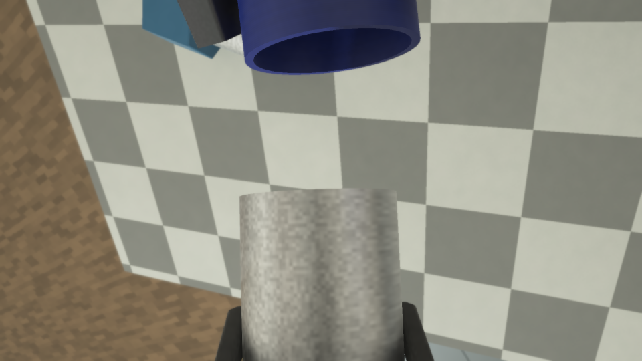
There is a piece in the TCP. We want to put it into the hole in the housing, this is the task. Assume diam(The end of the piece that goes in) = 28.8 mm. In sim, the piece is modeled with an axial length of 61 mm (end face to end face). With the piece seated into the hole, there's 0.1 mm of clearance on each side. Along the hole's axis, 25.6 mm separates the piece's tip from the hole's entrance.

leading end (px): [317, 194]
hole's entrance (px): [332, 53]
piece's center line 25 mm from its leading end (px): [322, 333]
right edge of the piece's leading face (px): [395, 191]
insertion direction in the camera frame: [-0.12, -0.99, -0.01]
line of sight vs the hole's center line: 76°
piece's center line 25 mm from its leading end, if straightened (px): [333, 328]
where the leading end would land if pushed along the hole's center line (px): [301, 57]
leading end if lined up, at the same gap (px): [348, 191]
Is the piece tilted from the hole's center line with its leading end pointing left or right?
right
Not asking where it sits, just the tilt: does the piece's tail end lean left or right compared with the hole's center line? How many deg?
left, 4°
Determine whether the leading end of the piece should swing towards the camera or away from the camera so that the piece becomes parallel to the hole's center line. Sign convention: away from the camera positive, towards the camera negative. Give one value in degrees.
-6
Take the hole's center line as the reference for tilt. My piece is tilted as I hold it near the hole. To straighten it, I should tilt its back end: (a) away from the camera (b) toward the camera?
a
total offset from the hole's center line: 5.6 mm
